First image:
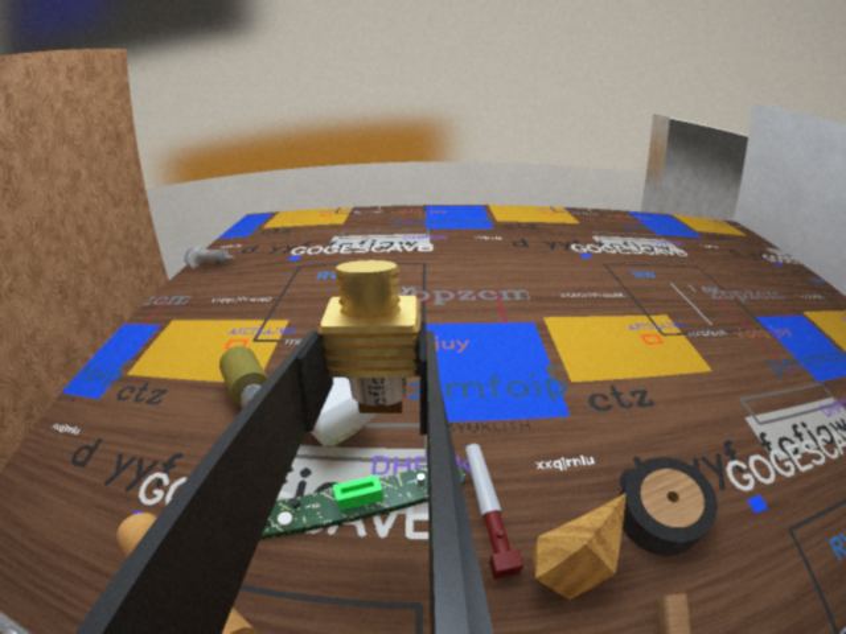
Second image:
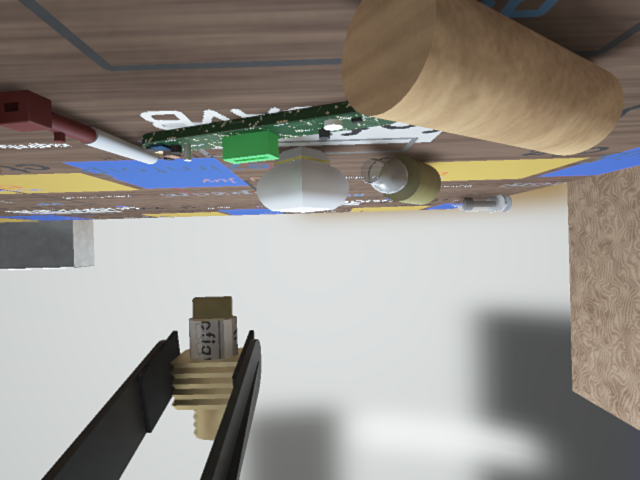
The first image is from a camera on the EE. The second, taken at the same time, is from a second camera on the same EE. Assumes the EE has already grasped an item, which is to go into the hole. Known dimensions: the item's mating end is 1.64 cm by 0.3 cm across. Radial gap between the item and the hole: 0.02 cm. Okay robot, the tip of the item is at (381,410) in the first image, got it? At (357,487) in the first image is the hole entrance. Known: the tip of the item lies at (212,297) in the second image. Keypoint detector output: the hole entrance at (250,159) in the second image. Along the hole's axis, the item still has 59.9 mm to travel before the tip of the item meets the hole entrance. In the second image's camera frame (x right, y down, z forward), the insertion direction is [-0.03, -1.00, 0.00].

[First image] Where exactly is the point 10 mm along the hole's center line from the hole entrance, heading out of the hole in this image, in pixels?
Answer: (354,475)

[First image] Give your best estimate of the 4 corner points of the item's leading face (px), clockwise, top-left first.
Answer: (361,408), (401,408), (401,413), (360,413)

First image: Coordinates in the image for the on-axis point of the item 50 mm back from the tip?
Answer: (368,294)

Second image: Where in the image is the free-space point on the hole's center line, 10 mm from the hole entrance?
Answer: (251,181)

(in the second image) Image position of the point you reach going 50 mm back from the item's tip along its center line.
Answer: (215,412)

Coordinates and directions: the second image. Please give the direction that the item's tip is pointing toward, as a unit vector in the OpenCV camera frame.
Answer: [-0.03, -1.00, 0.00]

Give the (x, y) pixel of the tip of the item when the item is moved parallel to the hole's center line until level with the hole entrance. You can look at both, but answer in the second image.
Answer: (208,157)

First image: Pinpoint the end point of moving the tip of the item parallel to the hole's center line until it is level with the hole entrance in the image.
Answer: (392,497)

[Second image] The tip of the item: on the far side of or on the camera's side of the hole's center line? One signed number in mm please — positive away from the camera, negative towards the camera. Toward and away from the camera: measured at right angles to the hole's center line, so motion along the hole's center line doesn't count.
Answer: -1.0

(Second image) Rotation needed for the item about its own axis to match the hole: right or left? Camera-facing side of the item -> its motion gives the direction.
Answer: left

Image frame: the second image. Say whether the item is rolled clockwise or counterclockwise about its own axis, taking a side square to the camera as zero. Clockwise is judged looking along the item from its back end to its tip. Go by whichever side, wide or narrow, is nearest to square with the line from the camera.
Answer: counterclockwise

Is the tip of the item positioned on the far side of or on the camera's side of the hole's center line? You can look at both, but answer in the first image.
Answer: camera's side

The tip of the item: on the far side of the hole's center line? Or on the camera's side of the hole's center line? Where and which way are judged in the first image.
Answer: camera's side
